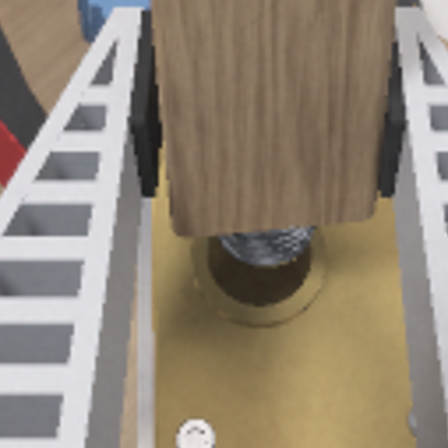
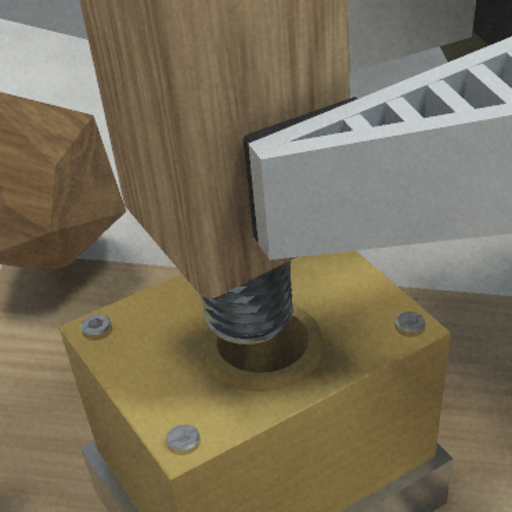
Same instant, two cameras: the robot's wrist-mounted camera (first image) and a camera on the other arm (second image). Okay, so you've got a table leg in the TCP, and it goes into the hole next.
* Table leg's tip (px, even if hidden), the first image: (265, 219)
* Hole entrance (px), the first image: (259, 251)
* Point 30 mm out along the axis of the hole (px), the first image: (276, 160)
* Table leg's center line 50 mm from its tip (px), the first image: (265, 14)
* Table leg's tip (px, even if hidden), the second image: (248, 312)
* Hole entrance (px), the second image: (262, 339)
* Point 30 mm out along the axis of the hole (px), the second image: (250, 202)
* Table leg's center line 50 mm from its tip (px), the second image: (217, 55)
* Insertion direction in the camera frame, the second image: [0.00, 0.67, 0.74]
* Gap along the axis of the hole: 7.3 mm
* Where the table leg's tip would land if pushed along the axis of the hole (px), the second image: (251, 341)
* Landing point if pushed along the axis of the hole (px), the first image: (262, 239)
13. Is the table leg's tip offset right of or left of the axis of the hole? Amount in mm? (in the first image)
Right, 0.1 mm
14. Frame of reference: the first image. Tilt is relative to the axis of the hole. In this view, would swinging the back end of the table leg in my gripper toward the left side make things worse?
Yes
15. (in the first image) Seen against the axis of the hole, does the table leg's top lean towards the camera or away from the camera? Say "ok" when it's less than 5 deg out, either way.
ok
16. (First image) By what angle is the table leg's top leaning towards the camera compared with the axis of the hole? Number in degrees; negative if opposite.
-2.0
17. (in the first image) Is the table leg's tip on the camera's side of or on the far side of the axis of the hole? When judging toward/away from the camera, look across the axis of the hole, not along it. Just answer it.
Far side
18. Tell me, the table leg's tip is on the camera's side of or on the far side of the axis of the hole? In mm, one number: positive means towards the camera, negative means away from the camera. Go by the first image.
-2.0
